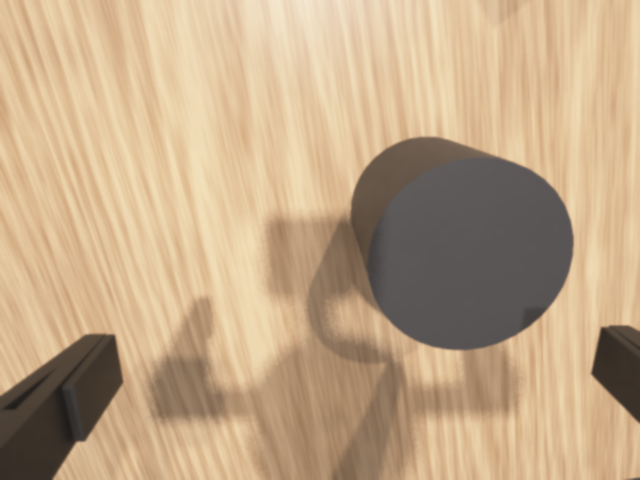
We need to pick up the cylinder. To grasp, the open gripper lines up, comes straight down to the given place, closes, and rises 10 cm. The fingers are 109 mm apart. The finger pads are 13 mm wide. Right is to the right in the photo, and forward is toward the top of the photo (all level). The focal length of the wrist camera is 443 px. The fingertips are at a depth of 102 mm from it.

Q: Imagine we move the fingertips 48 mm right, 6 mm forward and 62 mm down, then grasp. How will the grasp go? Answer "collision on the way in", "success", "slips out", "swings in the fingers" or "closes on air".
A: success

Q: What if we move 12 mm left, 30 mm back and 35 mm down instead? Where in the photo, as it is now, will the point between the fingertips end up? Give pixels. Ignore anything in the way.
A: (308, 373)

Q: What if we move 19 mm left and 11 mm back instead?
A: (279, 394)
